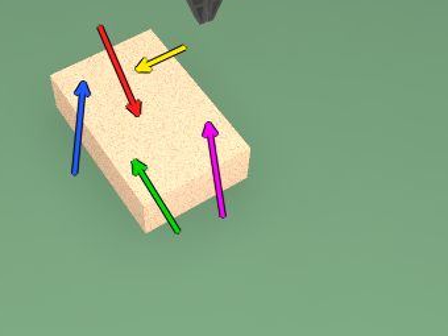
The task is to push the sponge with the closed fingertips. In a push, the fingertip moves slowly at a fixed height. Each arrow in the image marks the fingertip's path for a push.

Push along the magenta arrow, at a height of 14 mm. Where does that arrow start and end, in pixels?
From [222, 215] to [208, 124]

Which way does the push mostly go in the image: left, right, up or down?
up

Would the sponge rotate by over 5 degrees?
Yes
